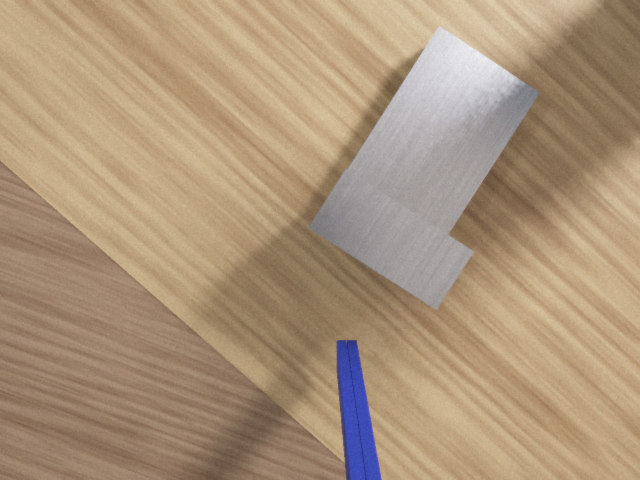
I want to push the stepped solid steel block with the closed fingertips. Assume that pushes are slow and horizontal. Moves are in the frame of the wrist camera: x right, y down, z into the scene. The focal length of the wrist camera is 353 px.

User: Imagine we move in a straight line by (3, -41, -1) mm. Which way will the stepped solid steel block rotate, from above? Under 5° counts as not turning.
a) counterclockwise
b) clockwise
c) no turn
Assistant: b
